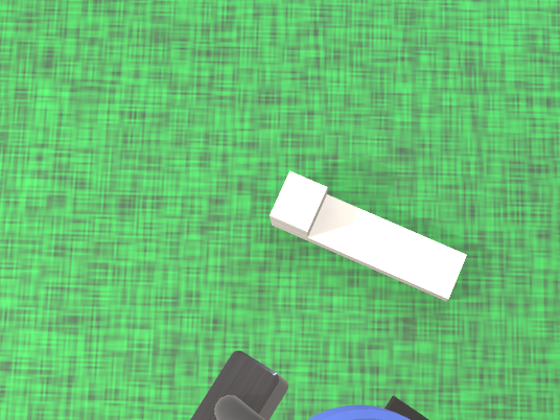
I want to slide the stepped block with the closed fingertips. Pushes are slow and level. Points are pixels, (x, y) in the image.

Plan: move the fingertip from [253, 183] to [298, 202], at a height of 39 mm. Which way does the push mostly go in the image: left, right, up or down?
right

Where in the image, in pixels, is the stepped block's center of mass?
[350, 230]

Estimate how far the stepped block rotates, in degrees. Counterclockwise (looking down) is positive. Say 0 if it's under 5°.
0
